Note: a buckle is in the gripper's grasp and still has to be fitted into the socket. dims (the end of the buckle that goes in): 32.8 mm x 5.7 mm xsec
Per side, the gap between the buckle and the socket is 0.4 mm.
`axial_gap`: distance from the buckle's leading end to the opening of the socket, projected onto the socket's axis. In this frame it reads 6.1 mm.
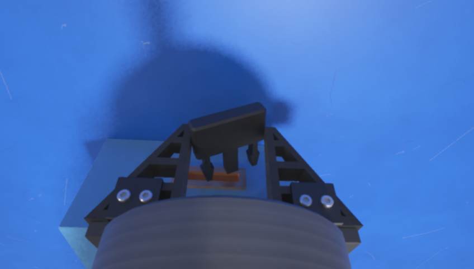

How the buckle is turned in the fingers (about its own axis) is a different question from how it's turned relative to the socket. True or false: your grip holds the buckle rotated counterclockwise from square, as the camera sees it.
True
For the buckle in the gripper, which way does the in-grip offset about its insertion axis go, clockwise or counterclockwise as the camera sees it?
counterclockwise
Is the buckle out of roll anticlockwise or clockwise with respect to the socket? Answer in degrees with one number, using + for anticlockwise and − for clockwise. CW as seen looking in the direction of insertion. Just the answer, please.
+23
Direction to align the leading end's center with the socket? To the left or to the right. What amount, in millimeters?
11.8 mm left
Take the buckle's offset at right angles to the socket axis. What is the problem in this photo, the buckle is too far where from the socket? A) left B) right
B
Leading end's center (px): (230, 169)
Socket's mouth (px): (209, 176)
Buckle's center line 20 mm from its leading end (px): (229, 142)
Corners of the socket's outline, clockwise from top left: (180, 170), (239, 172), (239, 181), (178, 179)
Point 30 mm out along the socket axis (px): (209, 135)
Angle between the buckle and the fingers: 99 degrees
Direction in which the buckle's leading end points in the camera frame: [0.02, 0.76, 0.65]
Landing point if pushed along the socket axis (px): (230, 176)
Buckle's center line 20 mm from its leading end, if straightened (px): (232, 142)
